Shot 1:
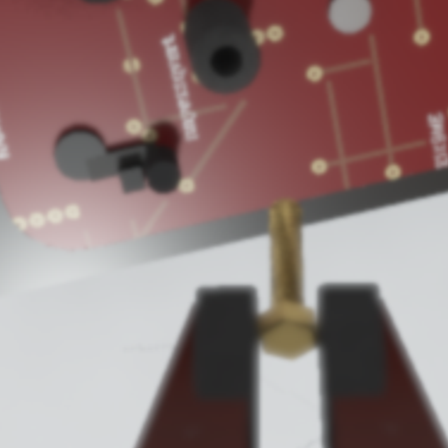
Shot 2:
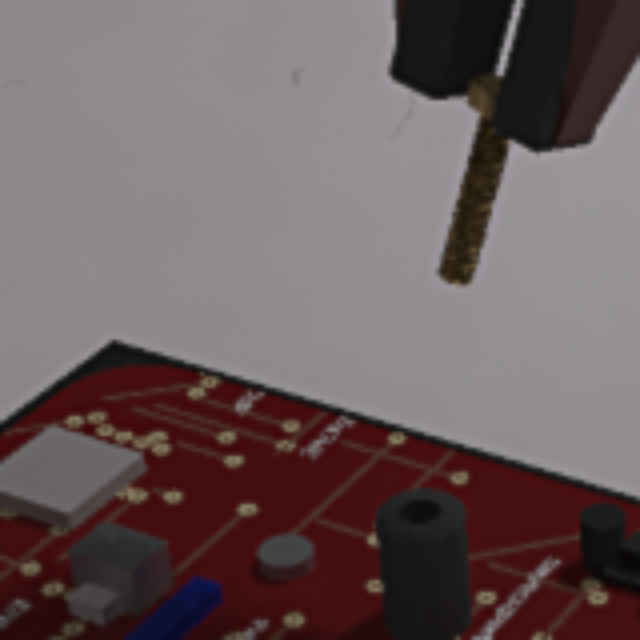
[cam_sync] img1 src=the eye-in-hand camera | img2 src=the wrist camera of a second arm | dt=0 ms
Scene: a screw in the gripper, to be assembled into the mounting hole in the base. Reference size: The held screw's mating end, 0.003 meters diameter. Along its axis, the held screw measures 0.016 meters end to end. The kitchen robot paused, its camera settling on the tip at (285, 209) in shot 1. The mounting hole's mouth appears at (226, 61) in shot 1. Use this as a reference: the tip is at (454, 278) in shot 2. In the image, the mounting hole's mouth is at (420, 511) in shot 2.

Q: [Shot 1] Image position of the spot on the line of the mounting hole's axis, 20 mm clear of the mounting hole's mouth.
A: (250, 133)

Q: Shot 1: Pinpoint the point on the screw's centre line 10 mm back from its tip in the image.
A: (287, 287)

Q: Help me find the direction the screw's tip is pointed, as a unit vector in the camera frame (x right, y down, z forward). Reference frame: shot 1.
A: [0.00, -0.67, 0.74]

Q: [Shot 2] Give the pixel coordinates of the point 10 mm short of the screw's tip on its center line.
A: (486, 161)

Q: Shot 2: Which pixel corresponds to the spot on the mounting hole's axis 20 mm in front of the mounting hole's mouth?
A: (403, 293)

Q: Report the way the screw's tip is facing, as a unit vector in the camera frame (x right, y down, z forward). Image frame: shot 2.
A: [-0.30, 0.87, 0.40]

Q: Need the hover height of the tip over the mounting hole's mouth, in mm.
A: 16

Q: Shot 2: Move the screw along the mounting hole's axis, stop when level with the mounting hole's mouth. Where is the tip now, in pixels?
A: (465, 443)

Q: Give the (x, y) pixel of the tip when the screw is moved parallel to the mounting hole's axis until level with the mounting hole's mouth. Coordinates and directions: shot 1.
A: (263, 146)

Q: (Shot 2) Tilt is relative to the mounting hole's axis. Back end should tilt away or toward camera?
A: toward

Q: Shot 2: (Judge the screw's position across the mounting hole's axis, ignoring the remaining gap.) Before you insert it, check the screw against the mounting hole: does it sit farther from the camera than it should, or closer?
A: Farther

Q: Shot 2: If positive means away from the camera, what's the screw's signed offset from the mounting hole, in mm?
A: +9 mm

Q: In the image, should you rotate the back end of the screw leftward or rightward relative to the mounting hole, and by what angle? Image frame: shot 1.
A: Rightward, 12°

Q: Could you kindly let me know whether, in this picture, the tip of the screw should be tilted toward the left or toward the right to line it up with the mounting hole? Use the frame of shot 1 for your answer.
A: The tip should be tilted toward the left.

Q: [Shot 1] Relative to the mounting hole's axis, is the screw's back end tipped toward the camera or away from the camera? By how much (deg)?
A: 15° away

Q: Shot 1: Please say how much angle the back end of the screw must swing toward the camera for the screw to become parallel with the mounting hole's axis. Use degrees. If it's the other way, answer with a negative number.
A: 15
